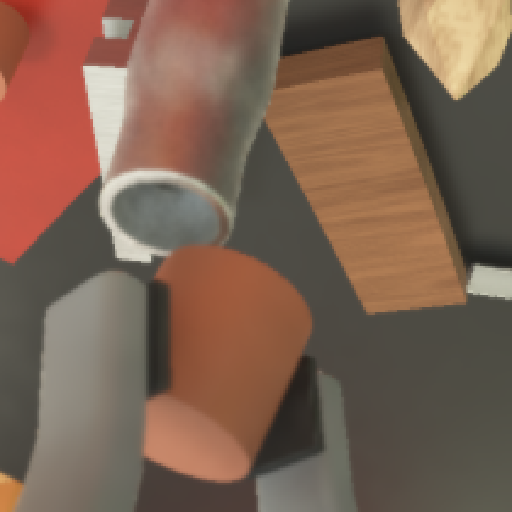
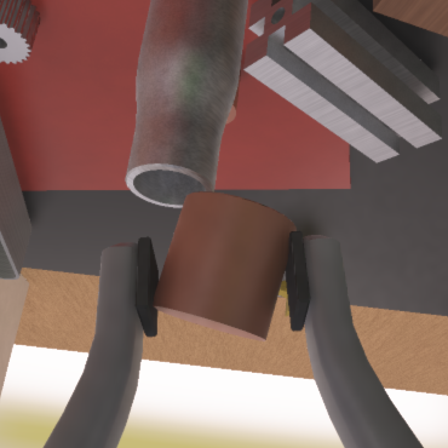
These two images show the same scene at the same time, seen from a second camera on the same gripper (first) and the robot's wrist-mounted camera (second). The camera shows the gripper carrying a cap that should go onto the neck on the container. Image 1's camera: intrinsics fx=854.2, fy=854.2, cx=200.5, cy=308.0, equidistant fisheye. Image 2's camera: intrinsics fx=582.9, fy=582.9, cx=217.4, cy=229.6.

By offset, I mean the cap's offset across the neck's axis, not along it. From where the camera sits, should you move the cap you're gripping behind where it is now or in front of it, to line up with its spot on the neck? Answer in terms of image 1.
In front
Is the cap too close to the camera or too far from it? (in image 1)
Too far
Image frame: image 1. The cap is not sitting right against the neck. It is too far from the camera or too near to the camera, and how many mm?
Too far from the camera, by 9.0 mm.
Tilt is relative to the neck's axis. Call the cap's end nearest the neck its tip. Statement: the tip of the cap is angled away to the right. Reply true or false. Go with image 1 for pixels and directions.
true
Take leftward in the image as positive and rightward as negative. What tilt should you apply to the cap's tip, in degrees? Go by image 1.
14.4°
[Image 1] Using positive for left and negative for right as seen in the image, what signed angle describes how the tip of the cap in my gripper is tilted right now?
-14.4°
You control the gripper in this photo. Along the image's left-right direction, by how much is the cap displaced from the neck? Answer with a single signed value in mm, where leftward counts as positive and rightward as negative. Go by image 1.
-11.5 mm
